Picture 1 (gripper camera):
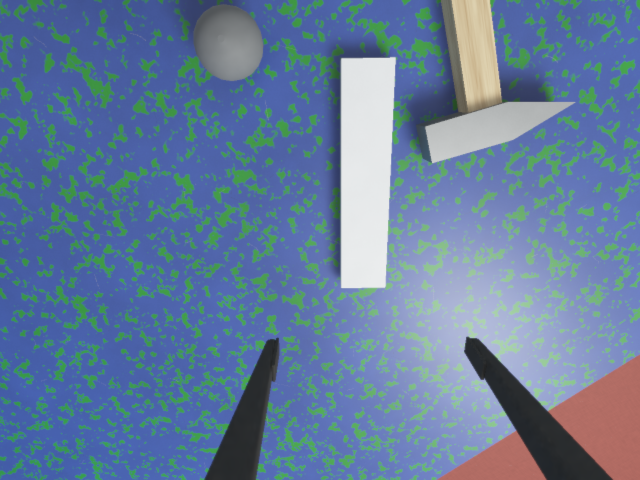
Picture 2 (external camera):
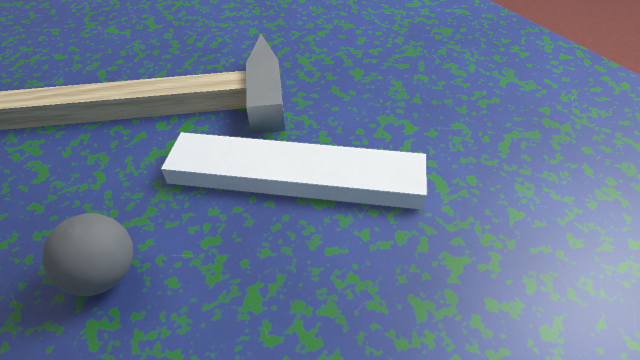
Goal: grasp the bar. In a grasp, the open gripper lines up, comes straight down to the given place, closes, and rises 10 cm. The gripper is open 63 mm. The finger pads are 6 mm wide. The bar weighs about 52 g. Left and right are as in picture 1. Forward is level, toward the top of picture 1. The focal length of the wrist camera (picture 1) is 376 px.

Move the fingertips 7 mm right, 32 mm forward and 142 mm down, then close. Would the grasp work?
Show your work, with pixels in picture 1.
Open fingertips: [307, 176] and [402, 176]
Their height above the table: 5 mm
Way in: clear.
The fingers overlap it by 8 mm from their tips.
Width at the pads: 31 mm
Once gripped, the pads press on it head-on.
Weight: about 52 g
Center of mass: [364, 182], 4 mm horizontally from the middle of where it's gripped
The pads can hold that.
Answer: Yes.

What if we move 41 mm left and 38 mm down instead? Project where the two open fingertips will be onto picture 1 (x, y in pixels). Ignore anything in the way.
[191, 292] and [337, 292]

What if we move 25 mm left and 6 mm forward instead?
[203, 330] and [392, 329]
